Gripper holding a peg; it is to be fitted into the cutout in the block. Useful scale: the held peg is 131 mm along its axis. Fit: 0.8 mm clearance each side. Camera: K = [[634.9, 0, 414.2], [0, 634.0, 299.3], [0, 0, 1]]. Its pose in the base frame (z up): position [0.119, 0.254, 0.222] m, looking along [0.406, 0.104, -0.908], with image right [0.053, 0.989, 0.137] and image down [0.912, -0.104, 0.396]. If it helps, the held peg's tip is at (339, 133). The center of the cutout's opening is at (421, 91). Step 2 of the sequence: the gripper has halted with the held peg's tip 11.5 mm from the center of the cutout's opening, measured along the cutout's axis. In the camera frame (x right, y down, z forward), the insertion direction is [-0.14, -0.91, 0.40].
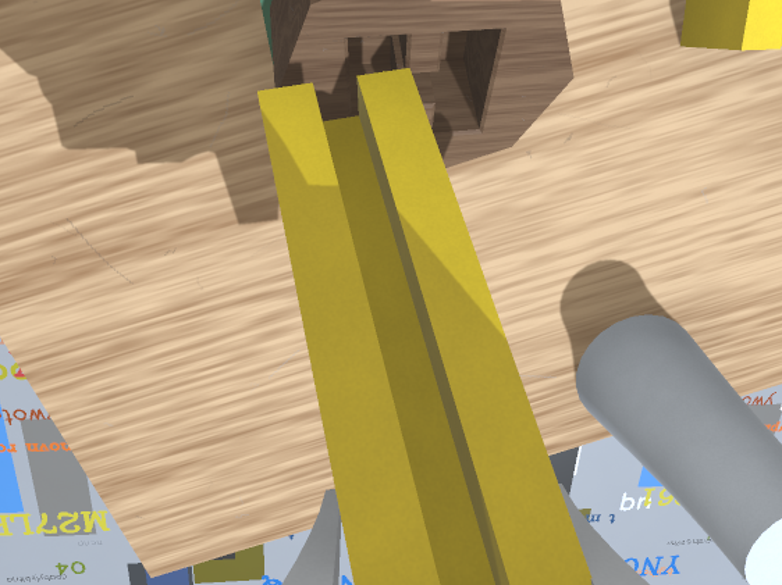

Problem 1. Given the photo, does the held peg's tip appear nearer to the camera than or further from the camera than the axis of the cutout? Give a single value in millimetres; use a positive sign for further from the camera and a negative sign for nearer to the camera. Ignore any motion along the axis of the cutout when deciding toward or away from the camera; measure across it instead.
-1.2
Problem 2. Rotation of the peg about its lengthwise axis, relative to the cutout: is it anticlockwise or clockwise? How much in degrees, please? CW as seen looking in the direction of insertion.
0°
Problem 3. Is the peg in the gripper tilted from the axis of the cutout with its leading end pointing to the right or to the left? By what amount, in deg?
left, 7°
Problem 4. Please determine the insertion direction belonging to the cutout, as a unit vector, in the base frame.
[-0.67, 0.00, -0.74]
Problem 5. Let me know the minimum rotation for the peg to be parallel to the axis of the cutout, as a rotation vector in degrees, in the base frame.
[5, 4, -4]
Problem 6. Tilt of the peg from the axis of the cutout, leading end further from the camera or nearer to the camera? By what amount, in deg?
further, 3°
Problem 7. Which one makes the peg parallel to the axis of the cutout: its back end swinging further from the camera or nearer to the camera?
further
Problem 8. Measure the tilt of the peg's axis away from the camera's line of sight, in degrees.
47°
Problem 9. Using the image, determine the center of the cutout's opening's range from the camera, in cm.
18.8 cm
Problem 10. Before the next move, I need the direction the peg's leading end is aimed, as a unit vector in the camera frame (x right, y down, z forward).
[-0.25, -0.86, 0.45]
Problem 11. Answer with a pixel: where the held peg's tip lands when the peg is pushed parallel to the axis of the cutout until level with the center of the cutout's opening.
(336, 100)
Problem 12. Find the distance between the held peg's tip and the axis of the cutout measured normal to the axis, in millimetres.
24.0 mm
